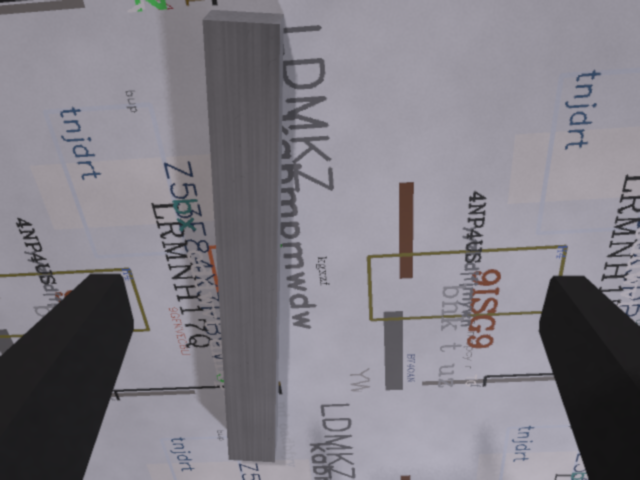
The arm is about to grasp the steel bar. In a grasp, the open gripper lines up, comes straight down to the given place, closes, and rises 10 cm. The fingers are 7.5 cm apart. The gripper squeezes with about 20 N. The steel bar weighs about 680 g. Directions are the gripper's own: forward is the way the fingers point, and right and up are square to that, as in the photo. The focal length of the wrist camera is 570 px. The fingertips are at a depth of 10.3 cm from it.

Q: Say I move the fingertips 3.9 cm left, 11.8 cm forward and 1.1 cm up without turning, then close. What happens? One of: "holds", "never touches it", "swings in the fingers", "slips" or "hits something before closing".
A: swings in the fingers
